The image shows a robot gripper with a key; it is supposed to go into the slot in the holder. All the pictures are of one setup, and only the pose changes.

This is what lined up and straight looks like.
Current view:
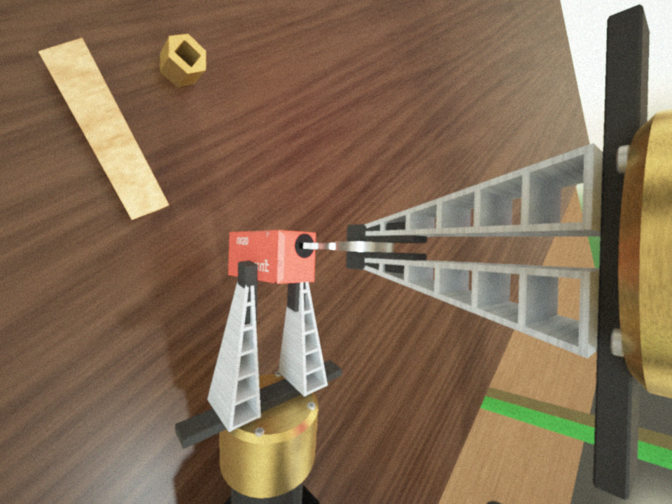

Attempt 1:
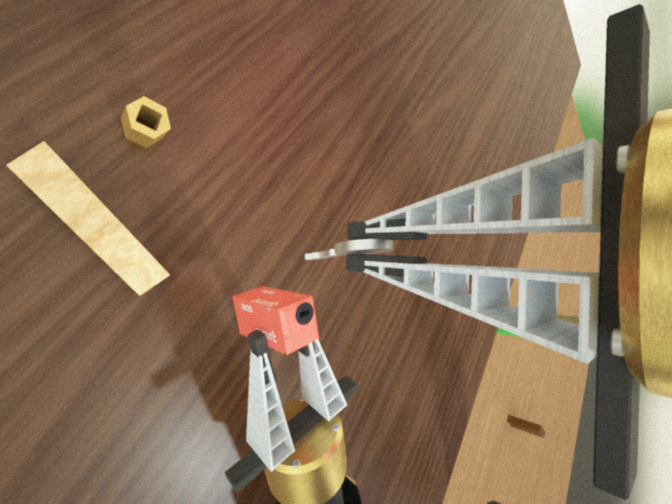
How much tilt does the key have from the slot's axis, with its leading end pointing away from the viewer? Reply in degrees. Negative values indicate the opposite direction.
+3.4
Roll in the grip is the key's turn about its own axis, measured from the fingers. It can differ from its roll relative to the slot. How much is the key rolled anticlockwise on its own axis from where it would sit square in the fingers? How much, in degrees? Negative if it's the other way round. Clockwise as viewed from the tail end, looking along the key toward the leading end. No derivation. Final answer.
+0.1
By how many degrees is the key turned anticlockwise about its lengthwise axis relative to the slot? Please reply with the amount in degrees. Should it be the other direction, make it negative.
-13.6
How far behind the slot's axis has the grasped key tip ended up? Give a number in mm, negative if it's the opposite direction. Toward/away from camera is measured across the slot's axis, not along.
-13.8
